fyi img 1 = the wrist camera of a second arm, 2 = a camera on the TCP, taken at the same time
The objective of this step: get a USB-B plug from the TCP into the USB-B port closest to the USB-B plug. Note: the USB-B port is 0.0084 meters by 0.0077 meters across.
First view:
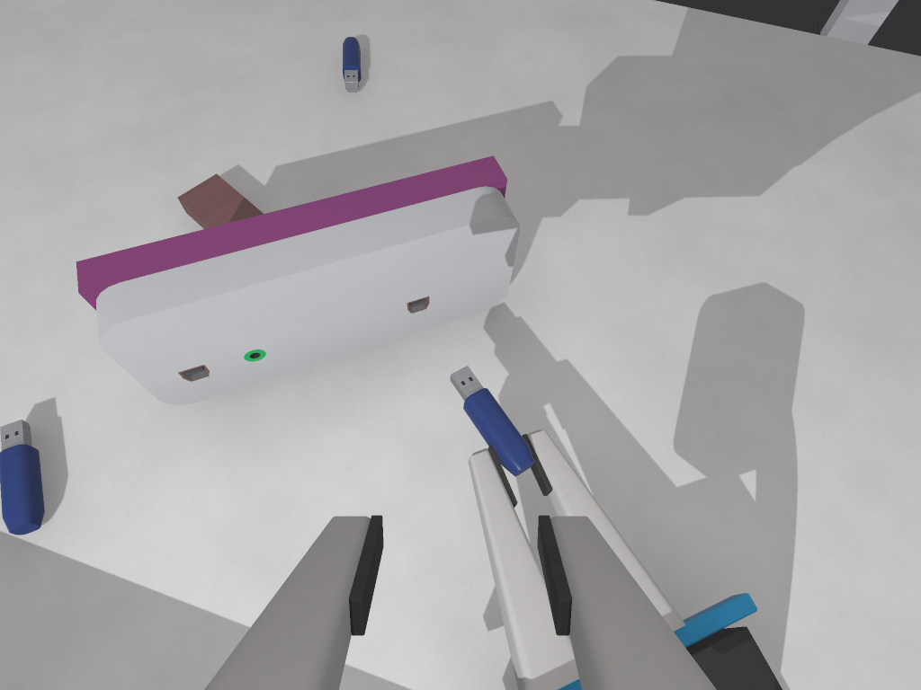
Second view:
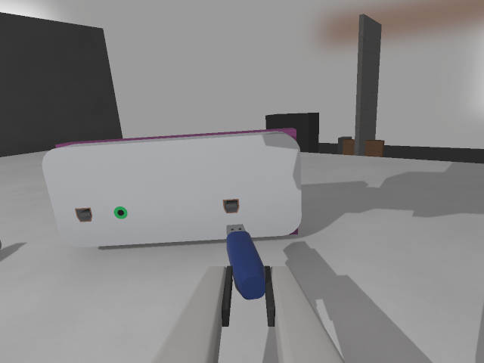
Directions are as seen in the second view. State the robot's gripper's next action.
Tilt the USB-B plug's rear end 10.7° left and 2.2° farther from the camera, pivoting on its tip. Turn it 3.6° counterclockwise, as seen from its rear end. Shift the USB-B plug 3.7 mm left and 1.1 mm farther from the camera. Then push it straight in.
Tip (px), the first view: [458, 374]
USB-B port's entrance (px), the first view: [418, 305]
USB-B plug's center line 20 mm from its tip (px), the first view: [486, 414]
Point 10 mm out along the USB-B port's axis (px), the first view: [426, 324]
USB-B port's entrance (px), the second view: [231, 206]
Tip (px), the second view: [234, 231]
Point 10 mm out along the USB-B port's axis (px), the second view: [230, 212]
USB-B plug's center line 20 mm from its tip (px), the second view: [241, 251]
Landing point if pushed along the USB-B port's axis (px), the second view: [237, 205]
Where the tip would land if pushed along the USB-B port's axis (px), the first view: [427, 302]

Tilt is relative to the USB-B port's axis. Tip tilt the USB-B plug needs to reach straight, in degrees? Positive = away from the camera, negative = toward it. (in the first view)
+2.3°

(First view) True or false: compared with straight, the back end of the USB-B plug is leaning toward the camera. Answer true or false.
false
